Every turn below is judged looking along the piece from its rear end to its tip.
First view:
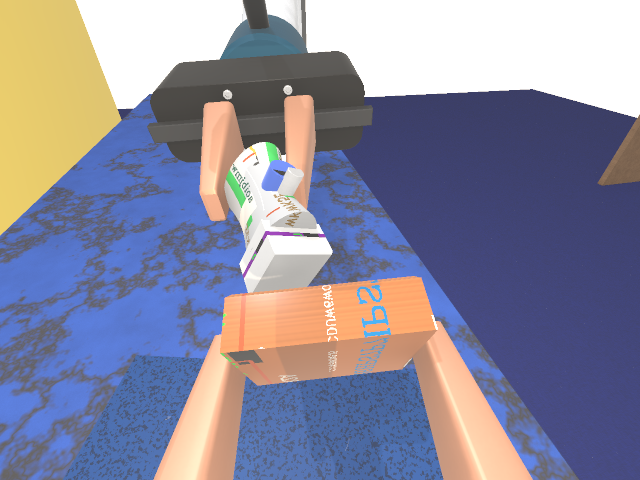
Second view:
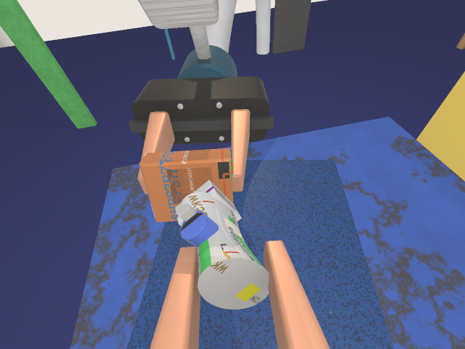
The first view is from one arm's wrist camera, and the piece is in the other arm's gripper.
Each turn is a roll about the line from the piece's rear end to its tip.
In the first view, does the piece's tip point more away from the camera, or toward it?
Toward
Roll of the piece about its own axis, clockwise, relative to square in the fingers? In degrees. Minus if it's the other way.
-31.9
